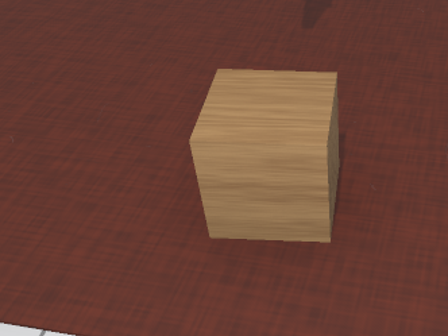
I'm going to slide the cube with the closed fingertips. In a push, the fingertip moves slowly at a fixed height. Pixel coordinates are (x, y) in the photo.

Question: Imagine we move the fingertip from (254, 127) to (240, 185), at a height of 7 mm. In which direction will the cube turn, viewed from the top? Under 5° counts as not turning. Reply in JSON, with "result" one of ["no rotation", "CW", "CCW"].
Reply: {"result": "CCW"}
